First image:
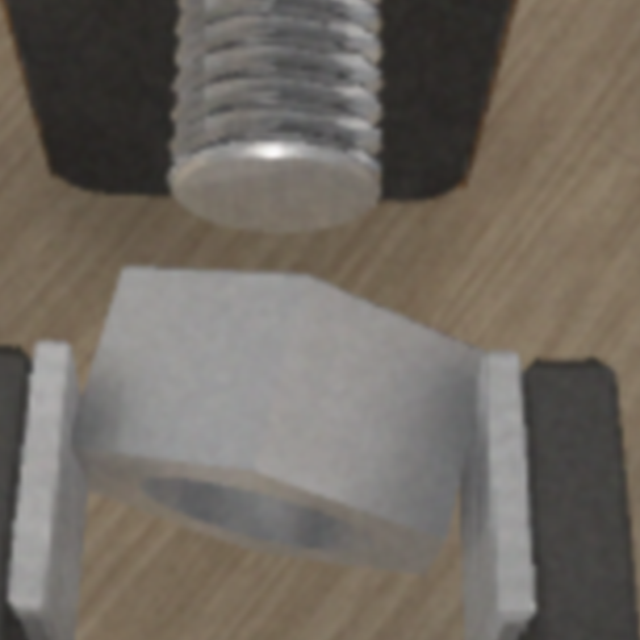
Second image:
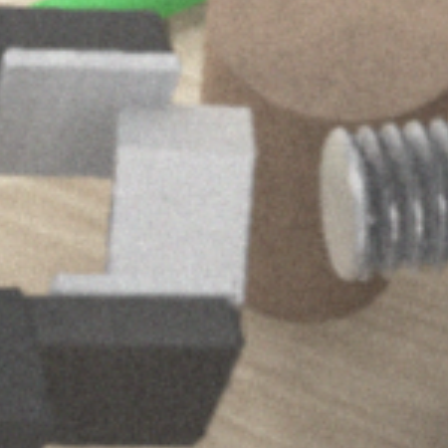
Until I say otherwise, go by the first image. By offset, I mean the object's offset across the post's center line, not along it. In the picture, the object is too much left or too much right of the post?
Too much right
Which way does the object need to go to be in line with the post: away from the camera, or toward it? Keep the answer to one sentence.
It needs to go toward the camera.
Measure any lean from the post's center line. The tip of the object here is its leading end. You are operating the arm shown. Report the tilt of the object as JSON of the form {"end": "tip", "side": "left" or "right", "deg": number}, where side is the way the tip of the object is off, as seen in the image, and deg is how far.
{"end": "tip", "side": "right", "deg": 13}
